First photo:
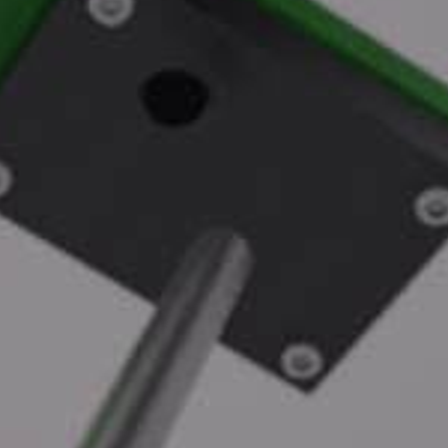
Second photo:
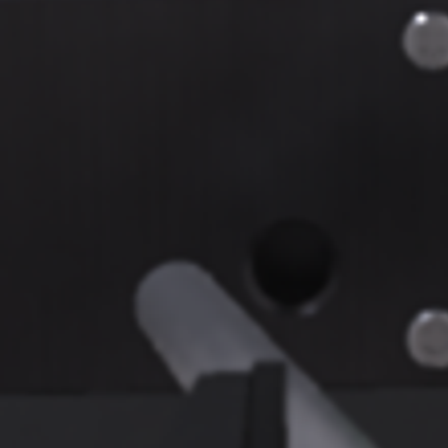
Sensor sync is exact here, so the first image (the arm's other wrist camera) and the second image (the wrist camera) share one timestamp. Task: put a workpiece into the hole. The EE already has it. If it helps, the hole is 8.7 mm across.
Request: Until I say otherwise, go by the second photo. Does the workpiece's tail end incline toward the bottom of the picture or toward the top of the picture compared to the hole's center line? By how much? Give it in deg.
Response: 1° up
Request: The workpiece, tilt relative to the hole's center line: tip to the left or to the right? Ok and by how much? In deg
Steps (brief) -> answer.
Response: Tip at (176, 303)
30 mm back along its center line: (230, 369)
If it were straight, that would be at (145, 378)
The difference has a component of 85.1 px to the right
At about 12.41 px/mm, that's 85.1 / 12.41 = 6.9 mm
Its tail end leans asin(6.9 / 30) = 13° that way, so its tip points to the left
Answer: 13° left
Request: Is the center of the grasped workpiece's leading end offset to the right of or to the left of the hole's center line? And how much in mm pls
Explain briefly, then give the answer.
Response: Tip at (176, 303), hole at (291, 267)
Gap along the axis ≈ 29.2 mm
Pushed straight in, it lands at (200, 248)
Its miss has a component of 91.6 px to the left
Scale that way ≈ 9.33 px/mm
Offset = 91.6 / 9.33 = 9.8 mm
Answer: 9.8 mm left
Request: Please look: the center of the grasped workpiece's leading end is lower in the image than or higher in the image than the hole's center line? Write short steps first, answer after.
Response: Tip at (176, 303), hole at (291, 267)
Gap along the axis ≈ 29.2 mm
Pushed straight in, it lands at (200, 248)
Its miss has a component of 19.5 px toward the top of the picture
Scale that way ≈ 9.27 px/mm
Offset = 19.5 / 9.27 = 2.1 mm
Answer: higher
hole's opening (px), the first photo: (174, 102)
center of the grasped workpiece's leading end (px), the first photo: (221, 257)
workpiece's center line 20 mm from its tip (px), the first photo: (184, 327)
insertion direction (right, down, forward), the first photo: [0.10, -0.48, 0.87]
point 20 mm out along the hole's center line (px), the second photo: (285, 305)
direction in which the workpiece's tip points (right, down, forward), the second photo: [-0.27, 0.00, 0.96]
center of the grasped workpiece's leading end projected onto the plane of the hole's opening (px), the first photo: (224, 150)
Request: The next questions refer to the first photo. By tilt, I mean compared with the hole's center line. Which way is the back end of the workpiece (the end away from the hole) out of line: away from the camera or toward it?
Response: Toward it
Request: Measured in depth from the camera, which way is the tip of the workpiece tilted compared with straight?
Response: Away from the camera
